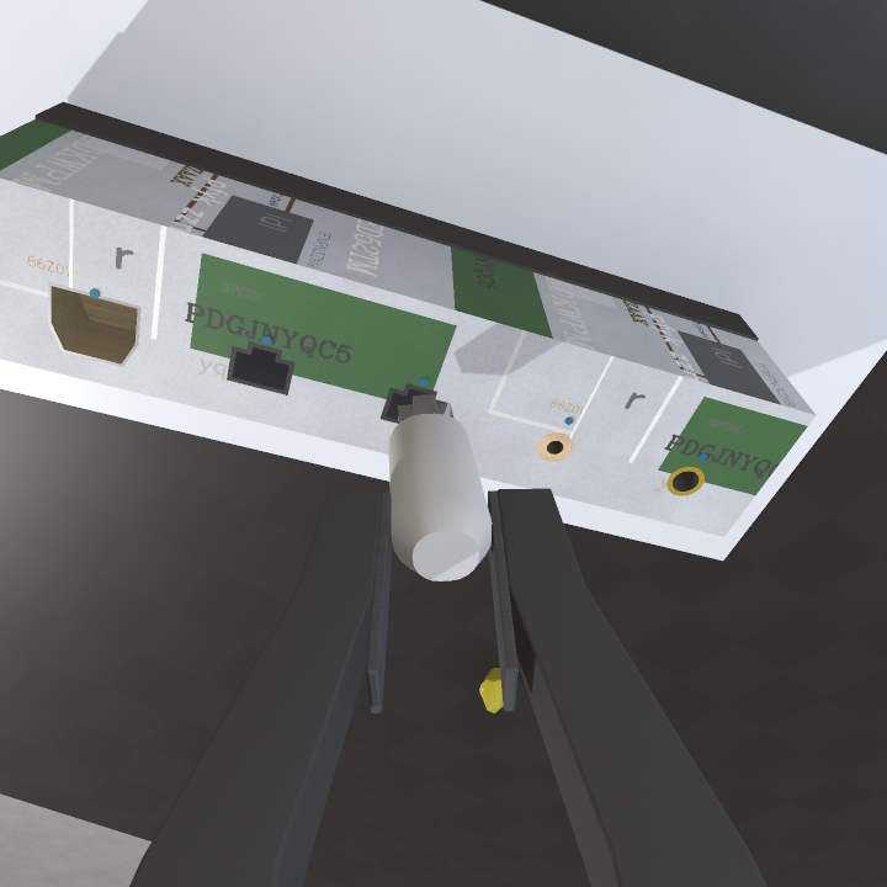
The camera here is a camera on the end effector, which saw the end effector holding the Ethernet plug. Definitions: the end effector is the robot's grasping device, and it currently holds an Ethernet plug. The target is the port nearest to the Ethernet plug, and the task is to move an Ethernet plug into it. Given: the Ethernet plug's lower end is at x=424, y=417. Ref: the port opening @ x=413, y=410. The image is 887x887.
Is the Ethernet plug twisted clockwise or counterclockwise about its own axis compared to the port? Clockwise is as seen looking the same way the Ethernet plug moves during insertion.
counterclockwise
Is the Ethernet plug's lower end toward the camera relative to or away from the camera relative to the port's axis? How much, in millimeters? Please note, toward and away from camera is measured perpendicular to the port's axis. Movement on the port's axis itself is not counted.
toward, 4.5 mm
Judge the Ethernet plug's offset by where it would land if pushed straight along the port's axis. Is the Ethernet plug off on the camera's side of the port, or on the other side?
the camera's side
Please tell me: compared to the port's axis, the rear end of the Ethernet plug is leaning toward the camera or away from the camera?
toward
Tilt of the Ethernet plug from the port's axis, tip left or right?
left
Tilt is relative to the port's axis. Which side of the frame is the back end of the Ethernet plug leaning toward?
Right
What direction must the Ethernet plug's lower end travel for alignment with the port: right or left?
left
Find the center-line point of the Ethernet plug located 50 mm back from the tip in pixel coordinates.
x=443, y=538
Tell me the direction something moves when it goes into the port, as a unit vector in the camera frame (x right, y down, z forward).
[-0.01, -0.59, 0.80]
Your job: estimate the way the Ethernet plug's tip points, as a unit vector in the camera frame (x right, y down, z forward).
[-0.08, -0.44, 0.90]
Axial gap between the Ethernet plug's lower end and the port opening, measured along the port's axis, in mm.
9.4 mm
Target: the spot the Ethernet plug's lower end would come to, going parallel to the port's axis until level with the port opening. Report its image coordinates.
x=424, y=395
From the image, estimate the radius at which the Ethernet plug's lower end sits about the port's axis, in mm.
5.1 mm
